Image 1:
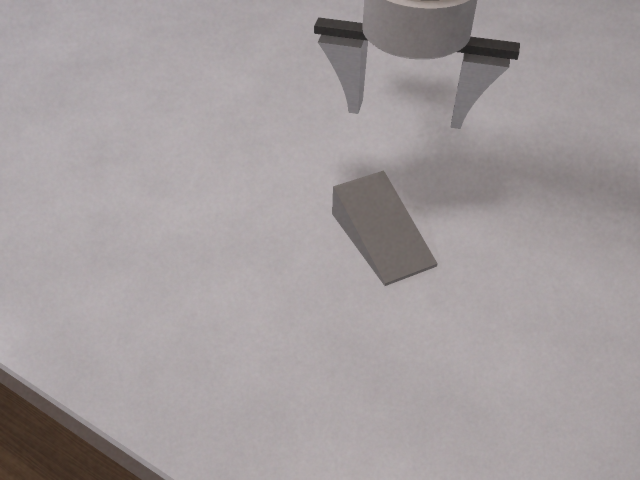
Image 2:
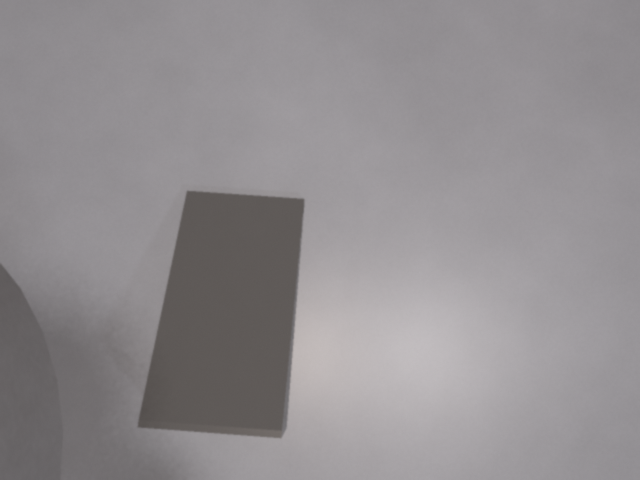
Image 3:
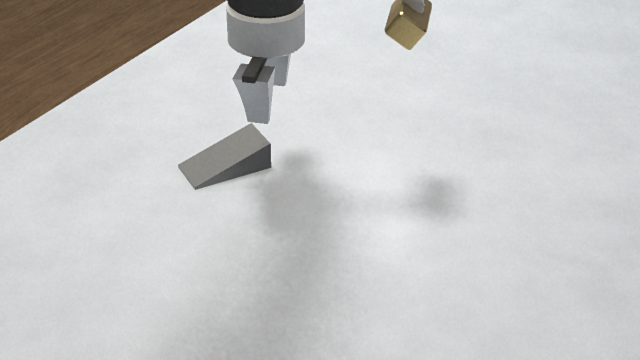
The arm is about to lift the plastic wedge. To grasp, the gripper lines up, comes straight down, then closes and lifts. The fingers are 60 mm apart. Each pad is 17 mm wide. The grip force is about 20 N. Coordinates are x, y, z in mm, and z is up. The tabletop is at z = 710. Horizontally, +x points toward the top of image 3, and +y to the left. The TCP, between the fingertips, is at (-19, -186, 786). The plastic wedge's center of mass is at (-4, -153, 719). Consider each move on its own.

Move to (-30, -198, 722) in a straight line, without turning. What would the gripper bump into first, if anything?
Nothing

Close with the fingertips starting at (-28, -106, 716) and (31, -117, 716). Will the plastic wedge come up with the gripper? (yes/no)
no

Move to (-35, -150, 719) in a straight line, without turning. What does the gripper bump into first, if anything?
The plastic wedge

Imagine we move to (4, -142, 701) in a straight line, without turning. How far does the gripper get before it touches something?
About 58 mm

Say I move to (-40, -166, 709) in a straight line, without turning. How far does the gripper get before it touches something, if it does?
About 54 mm
